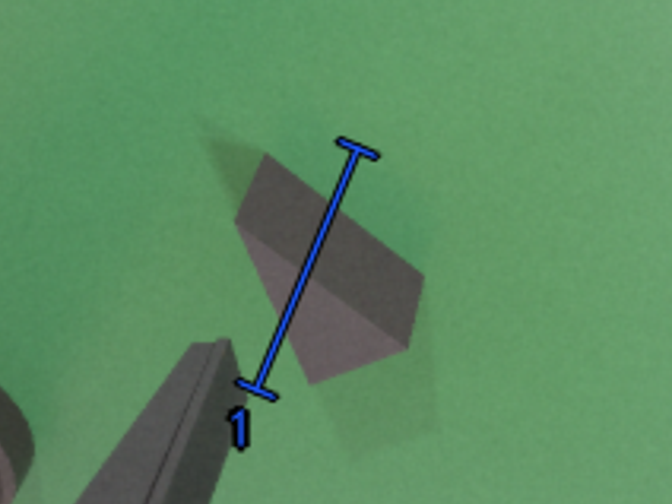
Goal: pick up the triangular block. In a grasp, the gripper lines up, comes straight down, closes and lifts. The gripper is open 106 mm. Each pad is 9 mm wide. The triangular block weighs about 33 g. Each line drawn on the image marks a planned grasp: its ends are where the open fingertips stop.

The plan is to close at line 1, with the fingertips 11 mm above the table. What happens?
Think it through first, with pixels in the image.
Open fingertips: [256, 389] and [357, 148]
Way in: clear.
The fingers overlap it by 23 mm from their tips.
Width at the pads: 26 mm
Once gripped, the pads press on it about 15° from head-on.
Weight: about 33 g
Center of mass: [331, 284], 8 mm horizontally from the middle of where it's gripped
The pads can hold that.
Answer: It's held firmly, and lifts cleanly.
